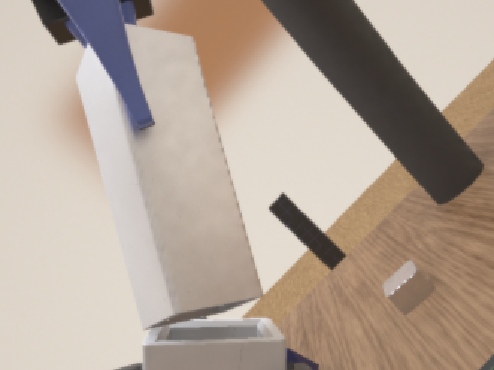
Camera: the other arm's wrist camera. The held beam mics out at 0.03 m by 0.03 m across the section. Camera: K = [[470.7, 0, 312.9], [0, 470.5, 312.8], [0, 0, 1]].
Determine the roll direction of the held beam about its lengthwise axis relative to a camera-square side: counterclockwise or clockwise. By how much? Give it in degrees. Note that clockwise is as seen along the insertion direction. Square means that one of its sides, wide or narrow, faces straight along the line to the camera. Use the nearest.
Counterclockwise, 26°

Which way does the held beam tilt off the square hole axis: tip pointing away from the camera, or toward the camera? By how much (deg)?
Toward, 13°

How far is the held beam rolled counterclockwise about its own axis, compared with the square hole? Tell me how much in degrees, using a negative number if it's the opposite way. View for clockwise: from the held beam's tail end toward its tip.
27

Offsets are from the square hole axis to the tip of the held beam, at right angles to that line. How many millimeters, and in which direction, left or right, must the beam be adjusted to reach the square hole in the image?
3.8 mm, right

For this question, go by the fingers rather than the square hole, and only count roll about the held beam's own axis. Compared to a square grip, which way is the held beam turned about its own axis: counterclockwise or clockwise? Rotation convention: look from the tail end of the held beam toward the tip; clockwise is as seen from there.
Counterclockwise

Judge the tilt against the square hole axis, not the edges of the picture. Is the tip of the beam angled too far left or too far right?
Too far right

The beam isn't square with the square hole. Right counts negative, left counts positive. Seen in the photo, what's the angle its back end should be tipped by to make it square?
-13°

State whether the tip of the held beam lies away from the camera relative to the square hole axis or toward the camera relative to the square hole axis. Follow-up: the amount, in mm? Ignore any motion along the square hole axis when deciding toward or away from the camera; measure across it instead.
Can't tell exactly from this view: somewhere between 11.0 mm toward and 1.0 mm away. A closer look or another angle would help.
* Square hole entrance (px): [215, 328]
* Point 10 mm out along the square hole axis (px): [214, 298]
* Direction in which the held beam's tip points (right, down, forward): [0.27, 0.96, -0.03]
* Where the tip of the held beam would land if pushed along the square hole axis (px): [203, 332]
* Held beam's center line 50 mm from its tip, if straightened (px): [198, 148]
